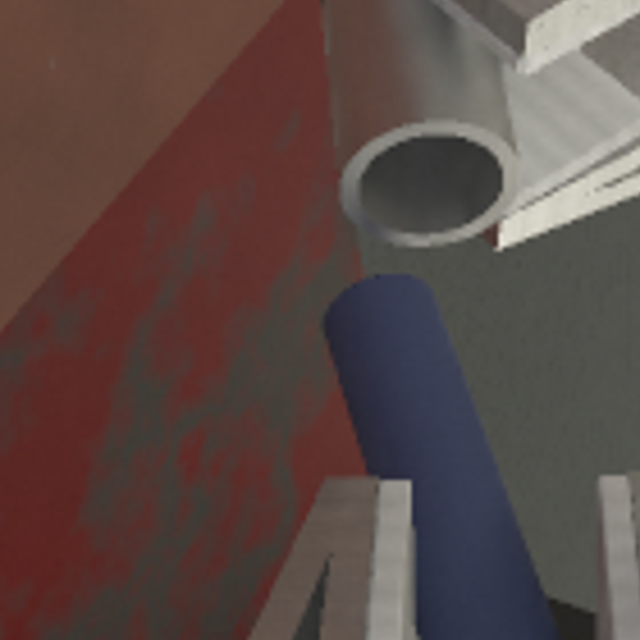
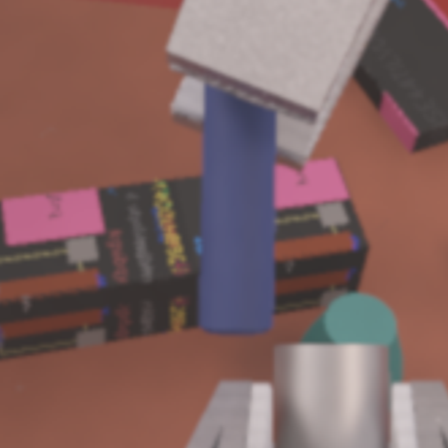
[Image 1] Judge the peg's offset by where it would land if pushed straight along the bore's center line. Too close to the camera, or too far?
Too far.
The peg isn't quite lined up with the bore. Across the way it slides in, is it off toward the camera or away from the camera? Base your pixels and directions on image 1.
away
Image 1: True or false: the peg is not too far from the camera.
False
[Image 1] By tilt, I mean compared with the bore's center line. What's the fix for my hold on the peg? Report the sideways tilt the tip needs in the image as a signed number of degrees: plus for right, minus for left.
10°
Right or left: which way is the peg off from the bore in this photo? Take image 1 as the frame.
It's off to the left.
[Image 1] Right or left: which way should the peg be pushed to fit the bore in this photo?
It should be pushed to the right.
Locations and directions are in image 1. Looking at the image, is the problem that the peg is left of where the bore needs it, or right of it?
It's left of it.
